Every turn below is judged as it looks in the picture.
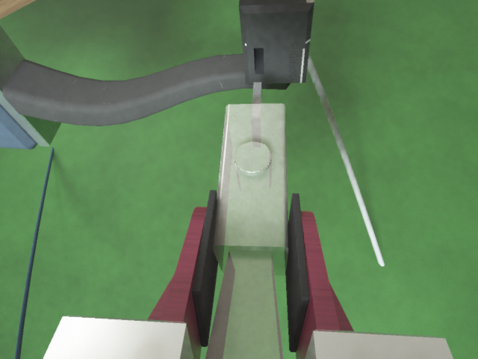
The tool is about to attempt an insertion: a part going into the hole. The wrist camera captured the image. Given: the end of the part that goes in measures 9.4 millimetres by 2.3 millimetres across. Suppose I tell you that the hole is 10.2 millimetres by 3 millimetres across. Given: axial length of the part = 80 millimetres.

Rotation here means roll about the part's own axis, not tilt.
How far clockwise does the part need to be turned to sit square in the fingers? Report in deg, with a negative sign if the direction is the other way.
4
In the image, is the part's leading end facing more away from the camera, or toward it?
away
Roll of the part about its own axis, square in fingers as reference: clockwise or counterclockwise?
counterclockwise
